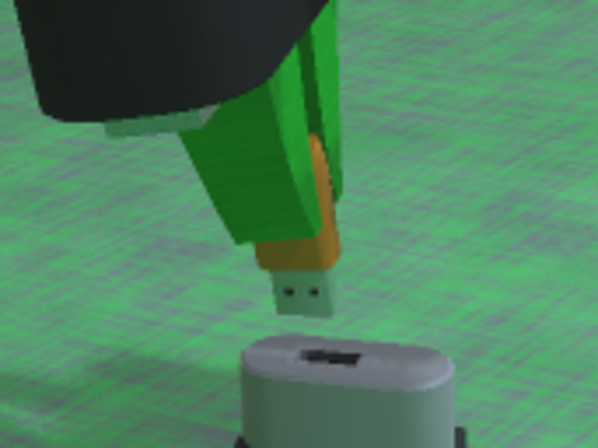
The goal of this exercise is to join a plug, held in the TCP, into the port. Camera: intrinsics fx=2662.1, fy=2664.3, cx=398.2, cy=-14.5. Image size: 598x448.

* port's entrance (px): [328, 357]
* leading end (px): [307, 310]
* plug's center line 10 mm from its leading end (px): [301, 268]
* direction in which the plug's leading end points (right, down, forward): [0.13, 0.90, 0.41]
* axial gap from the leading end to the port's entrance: 10.2 mm
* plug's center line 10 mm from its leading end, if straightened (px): [306, 265]
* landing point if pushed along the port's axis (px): [309, 355]
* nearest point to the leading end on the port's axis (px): [327, 312]
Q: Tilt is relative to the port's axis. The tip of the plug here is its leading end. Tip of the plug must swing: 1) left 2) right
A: 1
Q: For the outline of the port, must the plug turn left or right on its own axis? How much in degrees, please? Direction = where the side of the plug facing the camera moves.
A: Hard to tell from this view: probably between 11 deg left and 17 deg right. A closer look or another angle would help.
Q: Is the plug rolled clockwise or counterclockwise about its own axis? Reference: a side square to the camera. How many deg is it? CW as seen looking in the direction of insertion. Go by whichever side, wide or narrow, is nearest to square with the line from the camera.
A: Can't tell exactly from this view: probably between 43 deg clockwise and 15 deg clockwise. A closer look or another angle would help.
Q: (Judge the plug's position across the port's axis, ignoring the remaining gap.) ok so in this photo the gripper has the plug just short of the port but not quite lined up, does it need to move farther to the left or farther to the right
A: farther to the right
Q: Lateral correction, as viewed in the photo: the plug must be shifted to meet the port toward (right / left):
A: Right
